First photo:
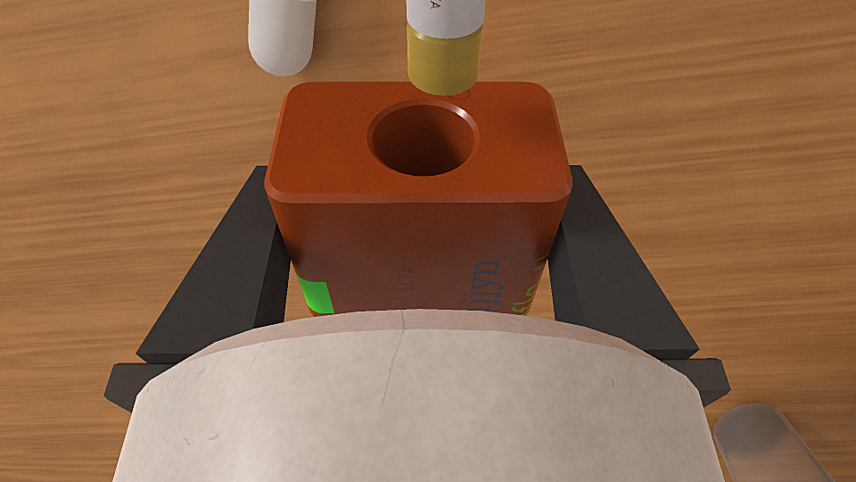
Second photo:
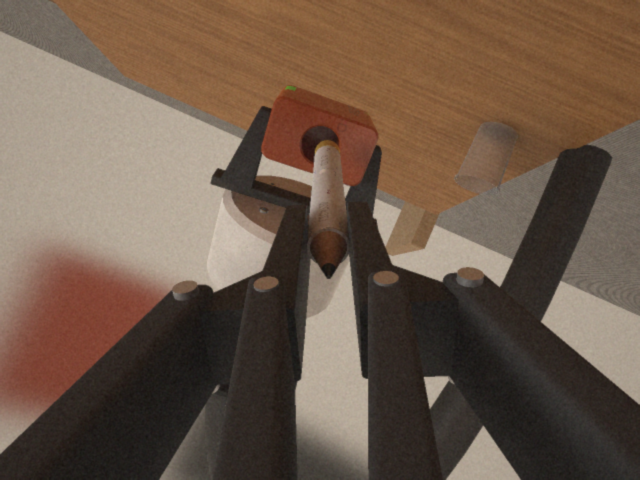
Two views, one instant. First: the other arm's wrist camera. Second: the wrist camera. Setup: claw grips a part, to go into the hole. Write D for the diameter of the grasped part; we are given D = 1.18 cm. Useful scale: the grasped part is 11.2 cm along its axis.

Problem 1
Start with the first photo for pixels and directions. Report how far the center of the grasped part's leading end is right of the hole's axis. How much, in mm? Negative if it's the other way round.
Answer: 3
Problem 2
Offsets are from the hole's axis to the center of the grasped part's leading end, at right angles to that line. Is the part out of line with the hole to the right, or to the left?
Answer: right
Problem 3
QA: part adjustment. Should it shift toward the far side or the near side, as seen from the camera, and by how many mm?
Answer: Near side, 1 mm
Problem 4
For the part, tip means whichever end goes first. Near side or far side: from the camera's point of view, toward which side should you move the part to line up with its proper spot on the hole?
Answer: Near side
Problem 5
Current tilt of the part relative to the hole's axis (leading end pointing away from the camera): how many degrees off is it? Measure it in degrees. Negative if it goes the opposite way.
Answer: 0
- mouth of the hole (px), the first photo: [423, 135]
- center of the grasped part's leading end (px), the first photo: [442, 77]
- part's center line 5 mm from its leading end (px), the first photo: [443, 51]
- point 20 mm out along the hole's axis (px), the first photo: [423, 38]
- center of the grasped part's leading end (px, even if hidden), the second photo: [327, 151]
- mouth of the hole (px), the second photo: [320, 145]
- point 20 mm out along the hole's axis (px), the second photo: [319, 156]
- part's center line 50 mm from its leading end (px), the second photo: [327, 187]
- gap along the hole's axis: 12 mm
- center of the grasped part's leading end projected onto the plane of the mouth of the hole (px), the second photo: [327, 145]
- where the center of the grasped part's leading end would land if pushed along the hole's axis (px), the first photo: [440, 130]
